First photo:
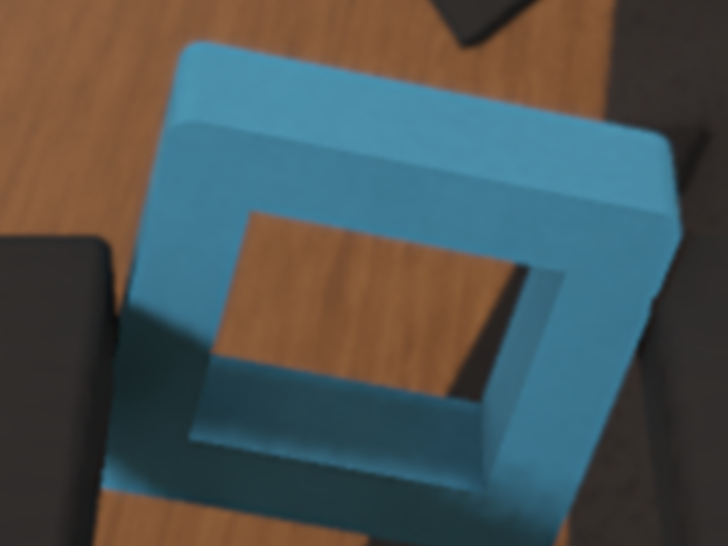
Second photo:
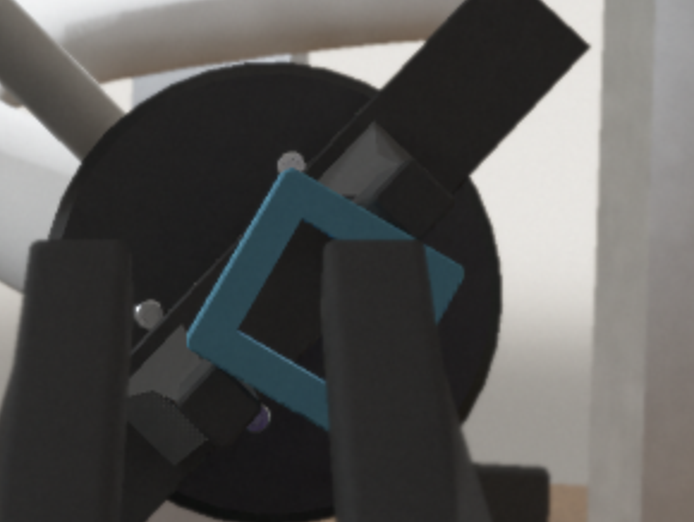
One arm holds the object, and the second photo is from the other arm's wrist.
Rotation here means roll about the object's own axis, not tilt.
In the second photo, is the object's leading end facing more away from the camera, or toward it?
Toward
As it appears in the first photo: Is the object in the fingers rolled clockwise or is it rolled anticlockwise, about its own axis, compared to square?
Clockwise
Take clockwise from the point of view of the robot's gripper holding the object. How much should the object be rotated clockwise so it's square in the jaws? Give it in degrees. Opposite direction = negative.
-13.4
